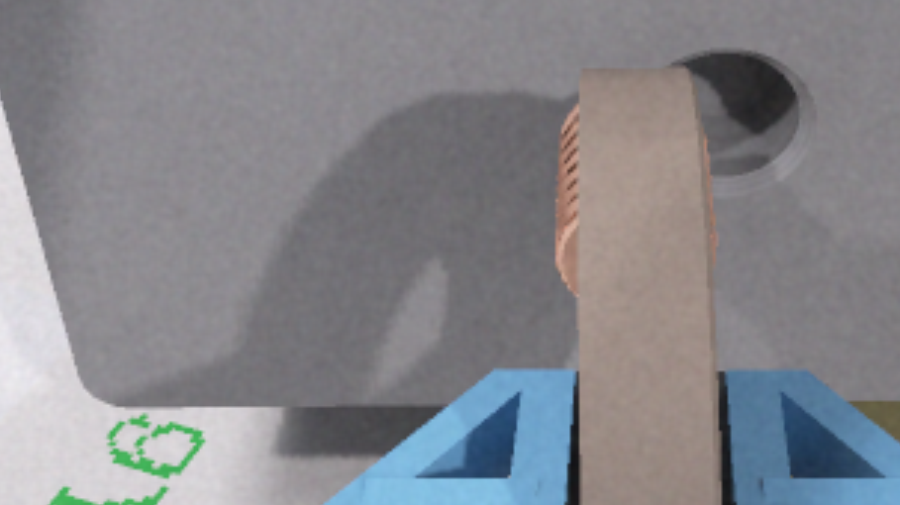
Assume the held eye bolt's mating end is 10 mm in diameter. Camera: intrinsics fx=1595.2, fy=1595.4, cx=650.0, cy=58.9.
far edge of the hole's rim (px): (725, 186)

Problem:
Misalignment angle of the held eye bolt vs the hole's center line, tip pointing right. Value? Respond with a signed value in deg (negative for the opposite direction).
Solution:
-1

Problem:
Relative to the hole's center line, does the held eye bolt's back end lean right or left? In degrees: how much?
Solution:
1° right

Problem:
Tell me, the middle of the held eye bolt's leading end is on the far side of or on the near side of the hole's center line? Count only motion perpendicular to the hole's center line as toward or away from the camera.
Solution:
near side
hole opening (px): (723, 126)
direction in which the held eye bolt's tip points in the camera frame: [-0.03, -0.56, 0.83]

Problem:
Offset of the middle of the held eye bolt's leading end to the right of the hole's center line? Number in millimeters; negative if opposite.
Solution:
-6
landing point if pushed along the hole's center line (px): (632, 120)

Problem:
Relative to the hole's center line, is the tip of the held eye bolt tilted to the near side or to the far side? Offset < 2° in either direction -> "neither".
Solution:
neither
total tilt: 1°
